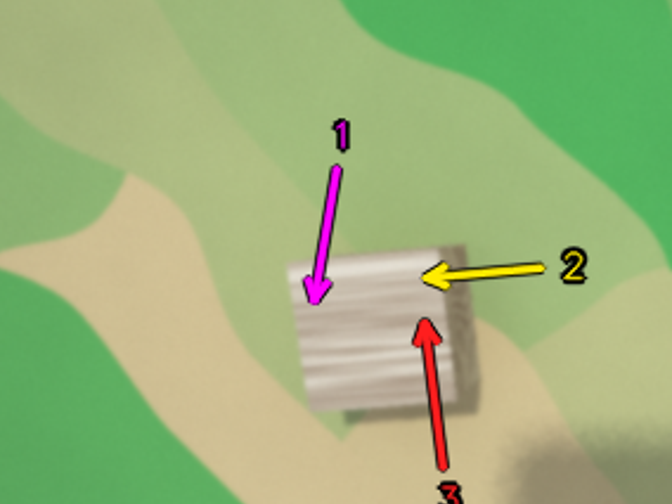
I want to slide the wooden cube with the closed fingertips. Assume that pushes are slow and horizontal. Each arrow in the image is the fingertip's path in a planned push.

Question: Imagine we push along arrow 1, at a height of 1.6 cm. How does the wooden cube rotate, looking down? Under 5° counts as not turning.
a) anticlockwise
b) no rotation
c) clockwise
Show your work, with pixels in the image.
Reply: The push goes from (336, 168) to (314, 300).
In the image, it goes mostly down.
The center of mass is at (391, 323).
The push's line passes left of the center of mass.
Pushing down, left of the center of mass, turns it counterclockwise.
Answer: a
